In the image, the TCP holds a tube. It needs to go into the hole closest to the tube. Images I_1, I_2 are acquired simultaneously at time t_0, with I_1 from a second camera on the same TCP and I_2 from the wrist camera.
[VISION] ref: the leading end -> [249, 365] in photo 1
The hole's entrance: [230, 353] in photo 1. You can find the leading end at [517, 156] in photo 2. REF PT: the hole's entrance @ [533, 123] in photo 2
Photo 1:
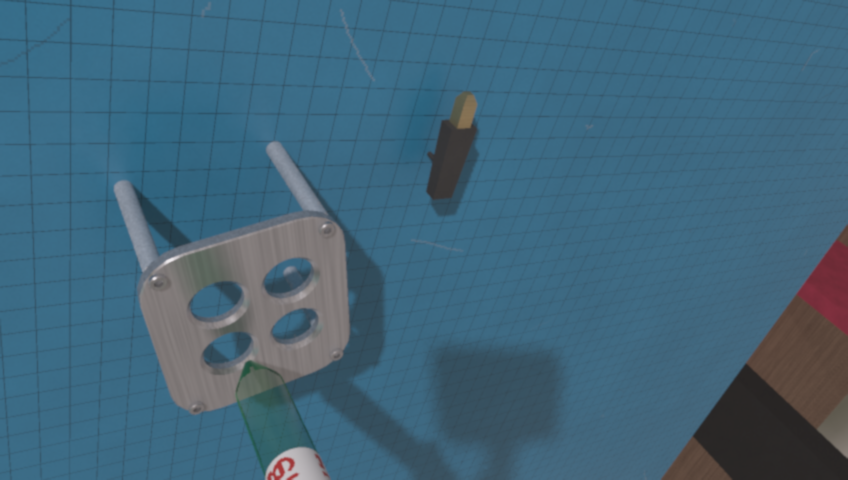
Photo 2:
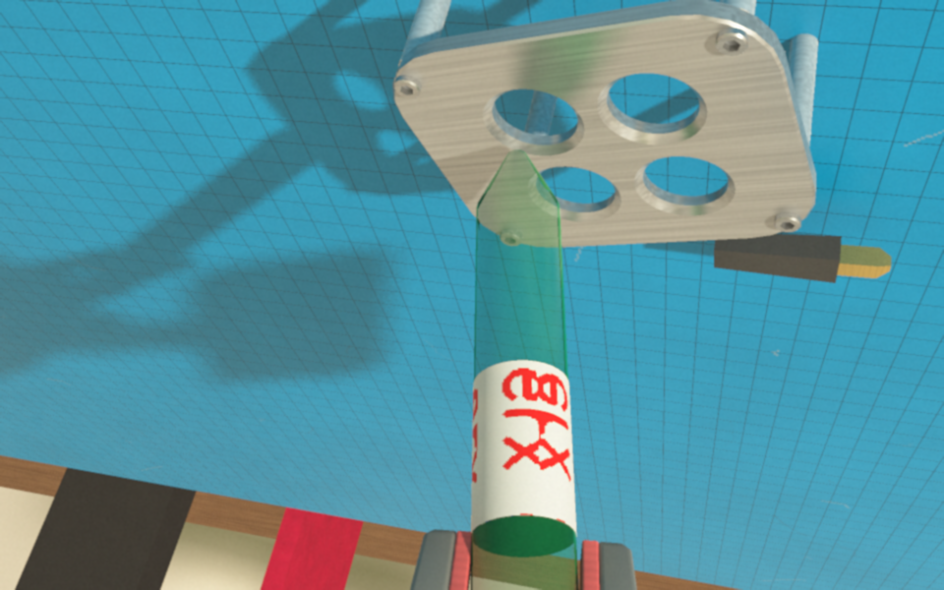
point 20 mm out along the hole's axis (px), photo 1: [253, 407]
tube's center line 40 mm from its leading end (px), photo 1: [288, 457]
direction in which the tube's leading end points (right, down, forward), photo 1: [-0.43, -0.42, 0.80]
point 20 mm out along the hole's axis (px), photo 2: [508, 225]
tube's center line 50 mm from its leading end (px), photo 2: [521, 420]
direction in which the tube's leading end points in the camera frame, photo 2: [0.01, -0.80, 0.59]
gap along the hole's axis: 3 mm
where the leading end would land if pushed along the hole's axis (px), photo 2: [520, 141]
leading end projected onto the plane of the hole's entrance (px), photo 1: [246, 357]
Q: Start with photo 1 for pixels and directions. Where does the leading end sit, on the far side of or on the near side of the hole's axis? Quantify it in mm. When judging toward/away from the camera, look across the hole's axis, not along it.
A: far side, 4 mm
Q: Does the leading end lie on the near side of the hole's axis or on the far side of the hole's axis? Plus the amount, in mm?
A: far side, 4 mm
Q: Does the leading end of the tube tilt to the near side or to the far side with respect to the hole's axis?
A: far side
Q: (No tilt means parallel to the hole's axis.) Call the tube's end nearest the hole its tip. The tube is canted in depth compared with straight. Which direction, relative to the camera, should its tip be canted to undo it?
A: Toward the camera
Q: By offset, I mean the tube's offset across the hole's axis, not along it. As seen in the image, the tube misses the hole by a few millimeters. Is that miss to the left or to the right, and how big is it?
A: To the right, 4 mm
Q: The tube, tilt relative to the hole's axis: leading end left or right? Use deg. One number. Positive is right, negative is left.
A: +1
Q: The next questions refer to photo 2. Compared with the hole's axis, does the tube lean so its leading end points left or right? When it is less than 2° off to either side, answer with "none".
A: left
